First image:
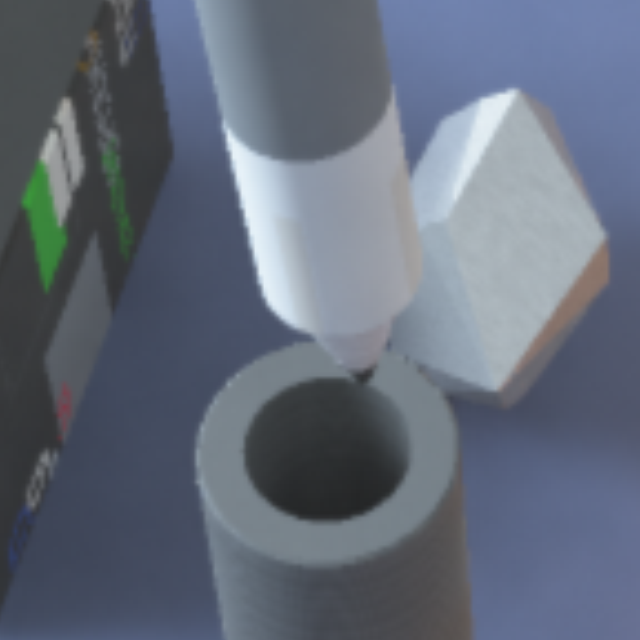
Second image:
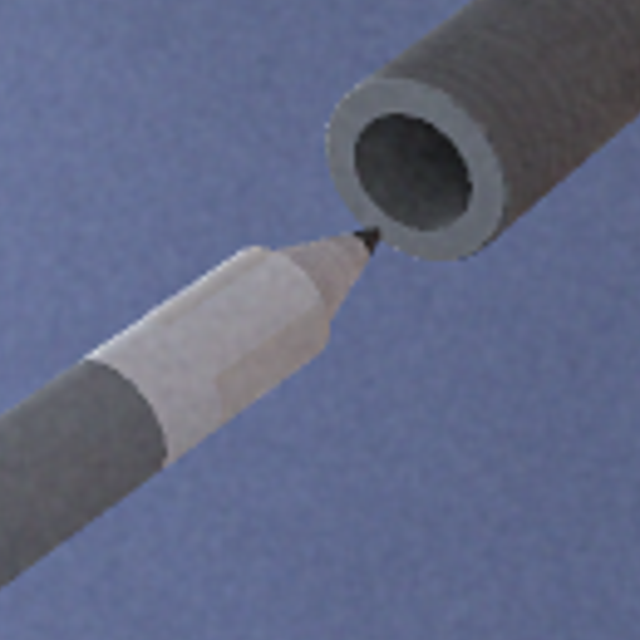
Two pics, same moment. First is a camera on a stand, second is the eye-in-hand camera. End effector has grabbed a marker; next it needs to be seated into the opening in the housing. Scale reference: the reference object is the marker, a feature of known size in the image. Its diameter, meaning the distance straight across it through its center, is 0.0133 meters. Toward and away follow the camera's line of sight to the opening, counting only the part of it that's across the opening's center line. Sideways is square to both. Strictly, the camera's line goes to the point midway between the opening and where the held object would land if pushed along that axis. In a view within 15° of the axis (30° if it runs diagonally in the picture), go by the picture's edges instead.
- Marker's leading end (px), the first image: (363, 377)
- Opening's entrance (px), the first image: (327, 448)
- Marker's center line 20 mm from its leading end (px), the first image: (335, 240)
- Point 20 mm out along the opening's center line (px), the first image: (312, 322)
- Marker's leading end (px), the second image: (377, 233)
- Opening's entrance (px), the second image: (411, 173)
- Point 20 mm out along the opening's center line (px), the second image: (301, 260)
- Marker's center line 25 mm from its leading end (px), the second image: (217, 346)
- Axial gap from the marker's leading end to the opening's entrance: 12.0 mm
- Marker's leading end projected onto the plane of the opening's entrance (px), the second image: (441, 180)
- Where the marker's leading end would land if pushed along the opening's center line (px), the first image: (371, 451)
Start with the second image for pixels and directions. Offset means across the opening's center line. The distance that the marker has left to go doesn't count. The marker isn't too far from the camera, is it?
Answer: No, it isn't.
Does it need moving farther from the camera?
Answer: Yes.
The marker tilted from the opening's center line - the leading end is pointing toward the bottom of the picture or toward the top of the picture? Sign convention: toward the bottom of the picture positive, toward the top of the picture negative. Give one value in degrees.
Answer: +3
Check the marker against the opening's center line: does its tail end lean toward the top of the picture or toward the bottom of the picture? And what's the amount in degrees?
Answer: 3° up
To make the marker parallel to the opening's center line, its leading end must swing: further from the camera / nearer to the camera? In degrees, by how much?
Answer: 2° further
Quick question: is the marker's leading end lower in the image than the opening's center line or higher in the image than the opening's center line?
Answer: Lower
